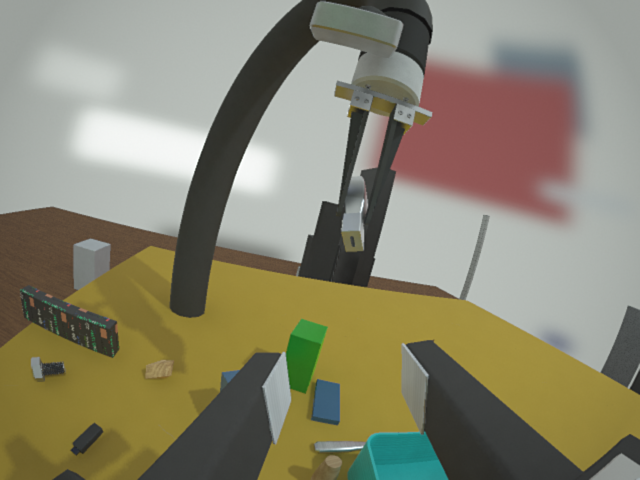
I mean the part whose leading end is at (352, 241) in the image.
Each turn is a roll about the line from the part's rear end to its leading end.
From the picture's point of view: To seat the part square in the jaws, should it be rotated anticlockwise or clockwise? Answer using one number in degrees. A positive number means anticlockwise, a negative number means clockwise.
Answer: -25
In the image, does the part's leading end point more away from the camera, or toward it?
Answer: Toward
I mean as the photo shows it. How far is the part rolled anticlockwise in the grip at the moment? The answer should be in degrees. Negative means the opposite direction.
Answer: +25
